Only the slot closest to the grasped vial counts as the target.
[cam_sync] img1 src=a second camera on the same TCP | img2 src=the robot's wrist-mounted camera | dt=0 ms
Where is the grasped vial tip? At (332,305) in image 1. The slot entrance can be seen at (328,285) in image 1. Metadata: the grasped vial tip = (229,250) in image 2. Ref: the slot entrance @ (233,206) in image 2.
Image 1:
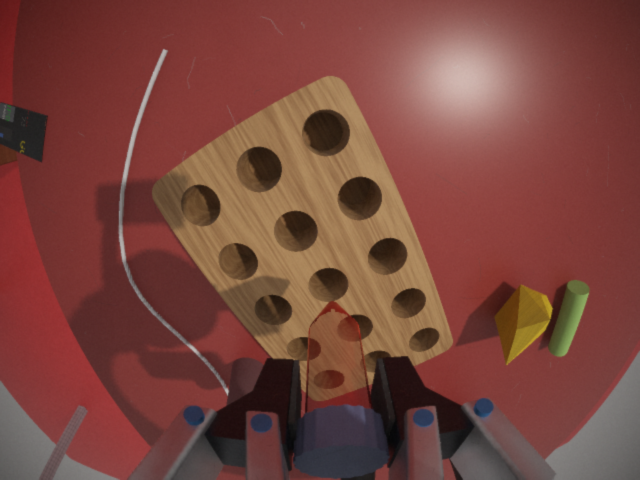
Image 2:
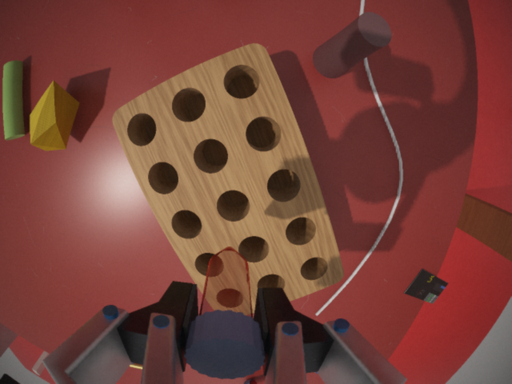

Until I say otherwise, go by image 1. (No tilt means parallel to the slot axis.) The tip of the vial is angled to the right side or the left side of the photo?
It is angled to the right side.
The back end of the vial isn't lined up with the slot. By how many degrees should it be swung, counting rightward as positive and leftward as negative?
+2°
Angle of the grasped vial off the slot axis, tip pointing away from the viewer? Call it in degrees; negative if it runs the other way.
0
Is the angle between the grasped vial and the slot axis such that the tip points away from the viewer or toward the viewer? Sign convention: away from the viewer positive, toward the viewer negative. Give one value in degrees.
0
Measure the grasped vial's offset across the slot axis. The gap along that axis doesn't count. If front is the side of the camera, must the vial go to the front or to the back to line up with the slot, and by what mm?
To the back, 11.3 mm.
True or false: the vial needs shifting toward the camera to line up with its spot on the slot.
False
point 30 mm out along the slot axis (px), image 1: (332,322)
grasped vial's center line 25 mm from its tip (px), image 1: (335,351)
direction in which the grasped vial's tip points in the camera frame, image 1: [0.00, -0.40, 0.92]
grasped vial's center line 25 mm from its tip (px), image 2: (227,280)
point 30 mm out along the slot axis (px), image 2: (229,226)
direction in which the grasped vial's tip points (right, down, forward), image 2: [-0.07, -0.26, 0.96]
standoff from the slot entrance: 33.4 mm
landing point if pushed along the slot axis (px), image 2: (232,223)
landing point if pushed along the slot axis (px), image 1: (327,265)
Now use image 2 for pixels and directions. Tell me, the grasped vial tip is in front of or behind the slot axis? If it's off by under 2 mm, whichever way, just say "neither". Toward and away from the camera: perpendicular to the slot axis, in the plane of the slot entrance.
behind
